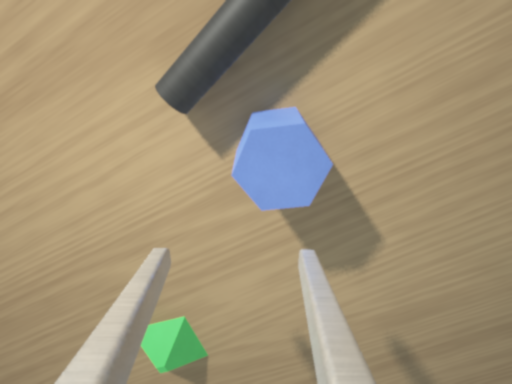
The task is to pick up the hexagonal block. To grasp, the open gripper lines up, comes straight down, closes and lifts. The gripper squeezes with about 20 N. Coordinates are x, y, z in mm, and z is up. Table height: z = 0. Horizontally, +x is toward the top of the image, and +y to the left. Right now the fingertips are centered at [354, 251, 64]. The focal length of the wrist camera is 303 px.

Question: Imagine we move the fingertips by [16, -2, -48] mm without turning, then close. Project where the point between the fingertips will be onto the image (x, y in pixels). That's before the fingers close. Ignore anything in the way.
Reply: [243, 180]

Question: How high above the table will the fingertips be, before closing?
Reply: 16 mm

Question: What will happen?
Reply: A finger hits the hexagonal block on the way in.
